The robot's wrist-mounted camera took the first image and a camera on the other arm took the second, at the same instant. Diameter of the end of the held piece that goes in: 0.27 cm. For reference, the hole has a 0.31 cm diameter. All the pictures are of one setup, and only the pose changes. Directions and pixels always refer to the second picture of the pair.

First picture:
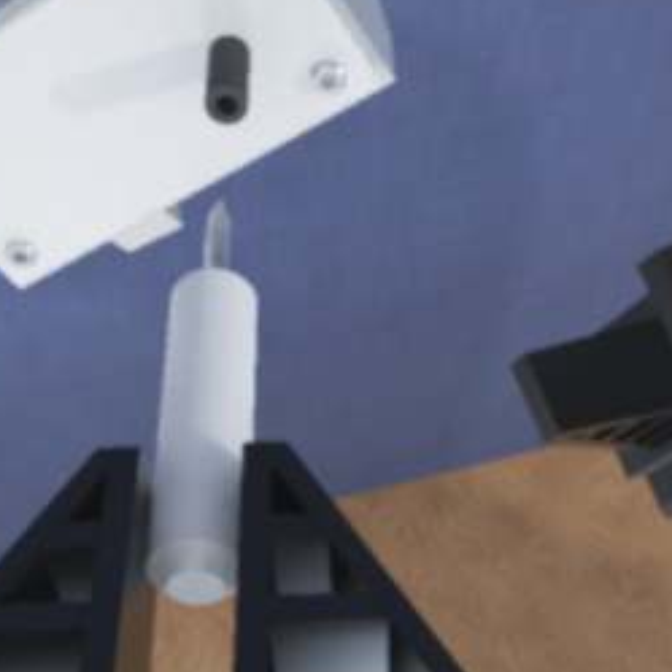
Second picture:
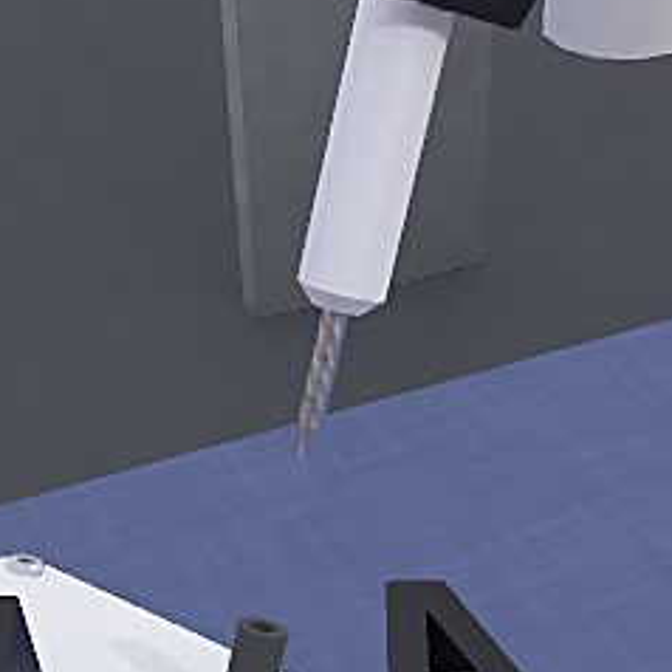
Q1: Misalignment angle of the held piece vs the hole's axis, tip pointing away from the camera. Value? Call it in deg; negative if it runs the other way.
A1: 0
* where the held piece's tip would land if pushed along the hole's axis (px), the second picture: [263, 627]

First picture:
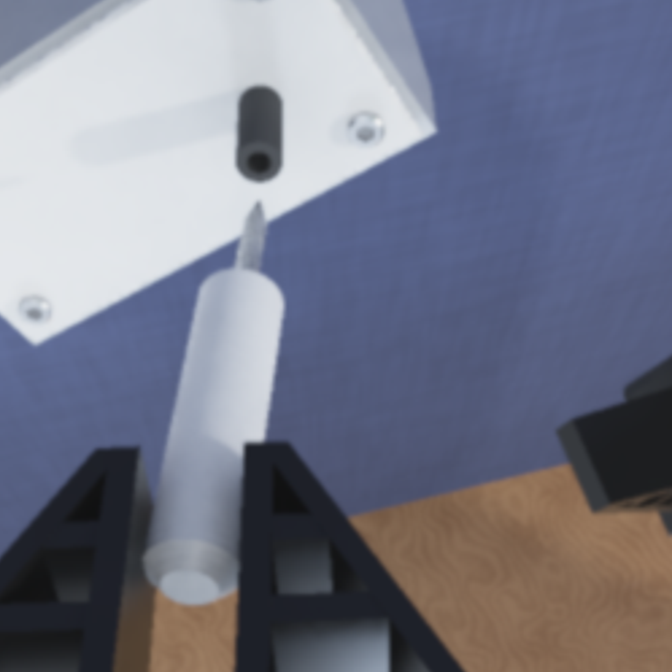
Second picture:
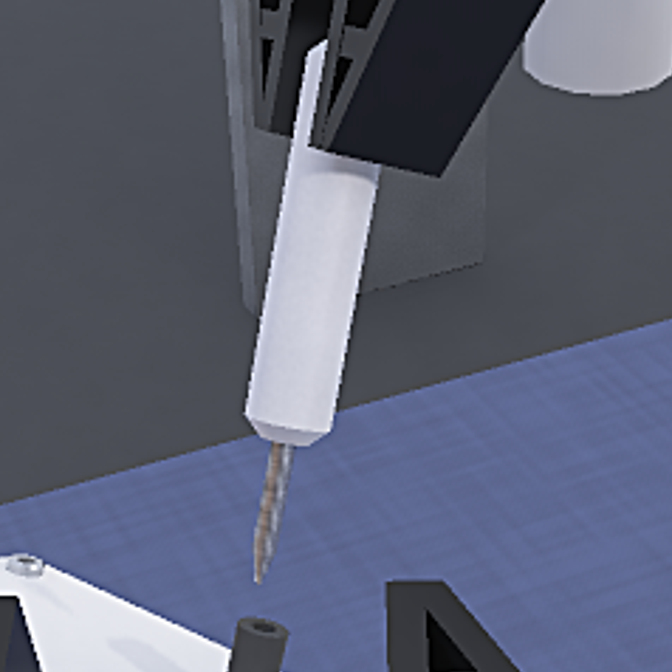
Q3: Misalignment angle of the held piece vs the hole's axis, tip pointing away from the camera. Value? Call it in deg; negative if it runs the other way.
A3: -5
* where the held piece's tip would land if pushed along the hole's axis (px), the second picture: [248, 626]

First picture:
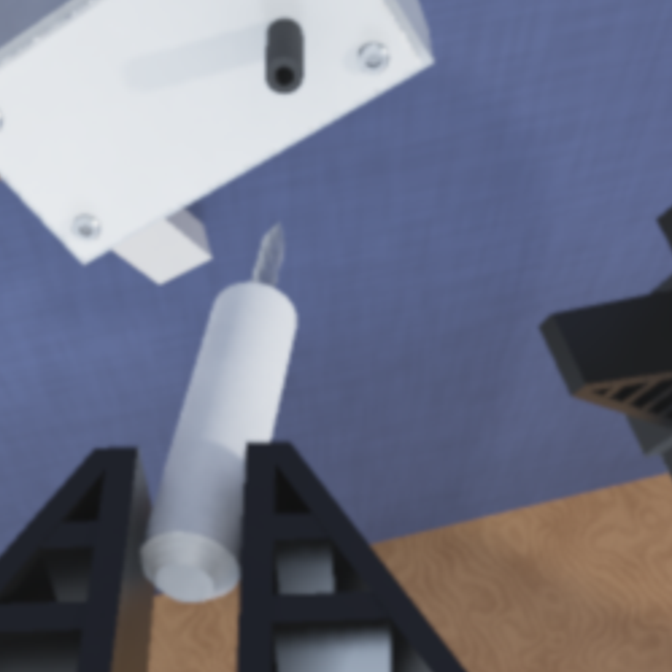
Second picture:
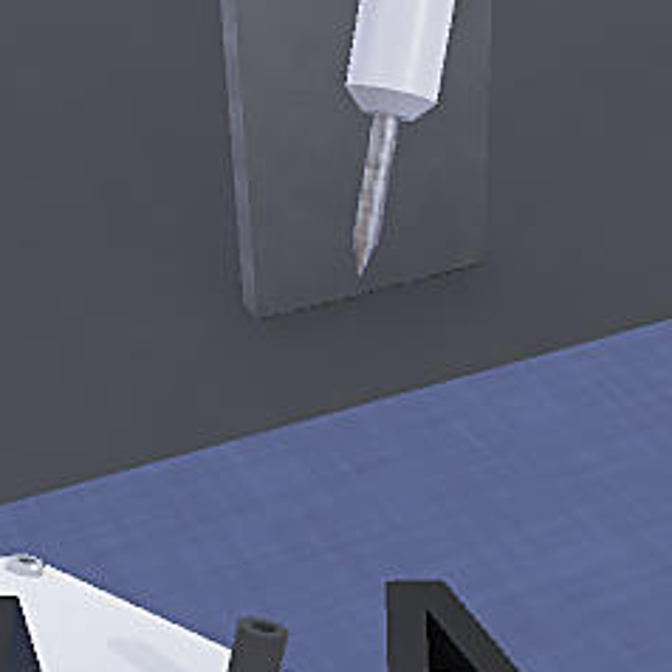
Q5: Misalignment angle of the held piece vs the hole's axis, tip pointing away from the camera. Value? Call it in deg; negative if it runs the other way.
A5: -7
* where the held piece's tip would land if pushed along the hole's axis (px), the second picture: [277, 627]
